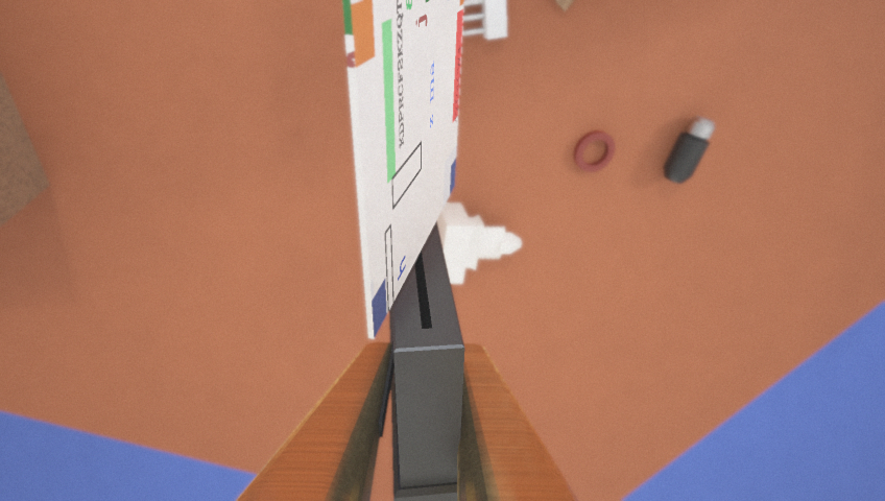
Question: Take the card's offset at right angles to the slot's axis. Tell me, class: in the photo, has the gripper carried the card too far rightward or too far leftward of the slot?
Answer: It has carried it too far rightward.
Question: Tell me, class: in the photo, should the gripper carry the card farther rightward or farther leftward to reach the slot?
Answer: It should carry it farther leftward.
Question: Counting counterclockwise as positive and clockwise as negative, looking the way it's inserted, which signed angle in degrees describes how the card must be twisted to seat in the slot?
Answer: 21°
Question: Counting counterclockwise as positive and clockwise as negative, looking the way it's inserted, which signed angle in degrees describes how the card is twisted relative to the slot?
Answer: -21°
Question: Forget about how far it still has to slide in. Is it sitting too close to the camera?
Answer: Yes
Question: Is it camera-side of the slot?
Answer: Yes.
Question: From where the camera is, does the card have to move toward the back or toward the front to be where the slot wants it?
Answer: back
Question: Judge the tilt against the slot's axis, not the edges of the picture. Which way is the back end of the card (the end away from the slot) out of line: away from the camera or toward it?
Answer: Toward it
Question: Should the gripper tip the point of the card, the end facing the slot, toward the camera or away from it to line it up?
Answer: Toward the camera
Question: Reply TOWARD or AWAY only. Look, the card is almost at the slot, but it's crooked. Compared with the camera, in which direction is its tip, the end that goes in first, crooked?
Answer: AWAY
